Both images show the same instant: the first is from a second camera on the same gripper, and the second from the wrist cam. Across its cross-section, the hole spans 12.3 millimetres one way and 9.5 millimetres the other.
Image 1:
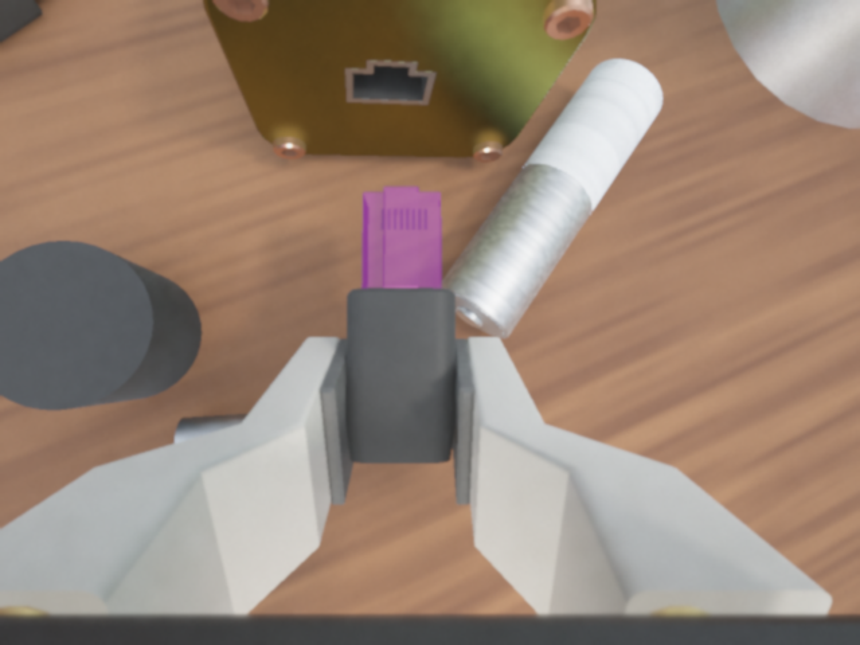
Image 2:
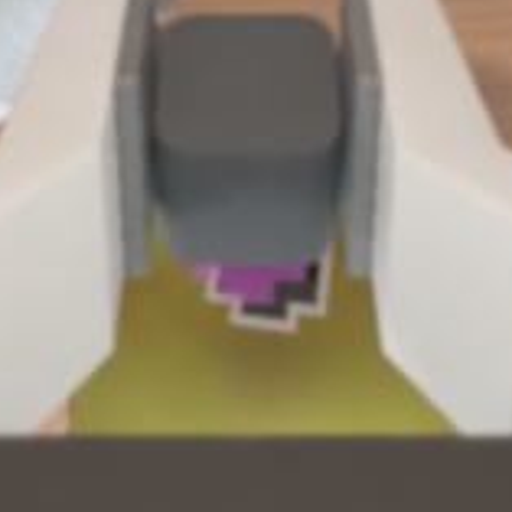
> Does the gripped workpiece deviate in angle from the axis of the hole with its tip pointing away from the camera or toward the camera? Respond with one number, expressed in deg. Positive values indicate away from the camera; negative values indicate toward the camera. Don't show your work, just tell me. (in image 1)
0
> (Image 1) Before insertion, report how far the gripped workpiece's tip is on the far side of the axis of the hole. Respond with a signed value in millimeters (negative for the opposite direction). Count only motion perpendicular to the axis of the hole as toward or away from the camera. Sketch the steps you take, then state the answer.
Image 1: tip at (403, 198), hole at (389, 87)
Image 2: tip at (247, 248), hole at (269, 268)
Let g be the gap along the axis, d the offset away from image 1's camera, and s the offset to the right in image 1
s ≈ 1.4 mm
In image 1 it looks 15.5 mm out along the axis: 0.85 g + 0.52 d = 15.5
In image 2 it looks 2.1 mm out along the axis: 0.3 g + 0.94 d + 0.14 s = 2.1
Solving: g = 21.1 mm, d = -4.7 mm
Answer: -4.7
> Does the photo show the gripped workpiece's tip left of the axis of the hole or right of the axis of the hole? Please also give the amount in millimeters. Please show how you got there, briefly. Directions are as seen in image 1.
Tip at (403, 198), hole at (389, 87)
Gap along the axis ≈ 21.0 mm
Pushed straight in, it lands at (397, 70)
Its miss has a component of 8.7 px right
Scale that way ≈ 6.1 px/mm
Offset = 8.7 / 6.1 = 1.4 mm
Answer: 1.4 mm right
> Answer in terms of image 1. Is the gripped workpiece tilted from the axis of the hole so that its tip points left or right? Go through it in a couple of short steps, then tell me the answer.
Tip at (403, 198)
30 mm back along its center line: (402, 393)
If it were straight, that would be at (411, 393)
The difference has a component of 9.7 px left
At about 6.67 px/mm, that's 9.7 / 6.67 = 1.5 mm
Its back end leans asin(1.5 / 30) = 3° that way, so its tip points right
Answer: Right
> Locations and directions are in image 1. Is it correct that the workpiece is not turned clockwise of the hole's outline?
Yes
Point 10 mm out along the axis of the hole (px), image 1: (391, 144)
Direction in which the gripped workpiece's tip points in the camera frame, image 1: [0.00, -1.00, 0.09]
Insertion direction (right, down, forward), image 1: [-0.05, -1.00, 0.09]
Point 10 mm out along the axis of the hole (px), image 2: (266, 240)
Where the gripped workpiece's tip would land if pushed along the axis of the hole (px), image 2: (256, 307)
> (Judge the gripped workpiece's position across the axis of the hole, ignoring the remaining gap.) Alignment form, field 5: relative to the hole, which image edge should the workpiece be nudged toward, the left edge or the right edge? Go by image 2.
Right edge
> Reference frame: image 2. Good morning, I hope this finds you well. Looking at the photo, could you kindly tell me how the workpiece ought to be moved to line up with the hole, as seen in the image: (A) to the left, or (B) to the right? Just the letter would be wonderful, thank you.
B
